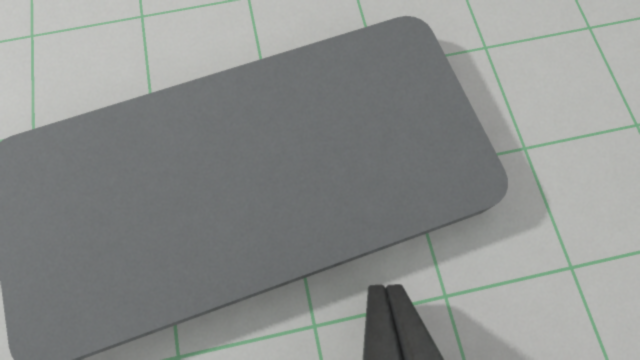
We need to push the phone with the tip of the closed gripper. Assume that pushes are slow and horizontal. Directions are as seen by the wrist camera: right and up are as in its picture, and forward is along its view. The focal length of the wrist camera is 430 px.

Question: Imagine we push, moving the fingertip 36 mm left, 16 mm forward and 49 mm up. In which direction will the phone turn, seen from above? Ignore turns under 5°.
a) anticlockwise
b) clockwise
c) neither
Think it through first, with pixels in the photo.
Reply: The push goes from (383, 301) to (258, 128).
In the photo, it goes mostly up.
The center of mass is at (247, 174).
The push's line passes right of the center of mass.
Pushing up, right of the center of mass, turns it counterclockwise.
Answer: a

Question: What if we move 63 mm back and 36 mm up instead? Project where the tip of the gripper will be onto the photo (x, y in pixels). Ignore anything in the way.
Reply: (461, 153)

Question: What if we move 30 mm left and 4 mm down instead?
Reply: (274, 314)
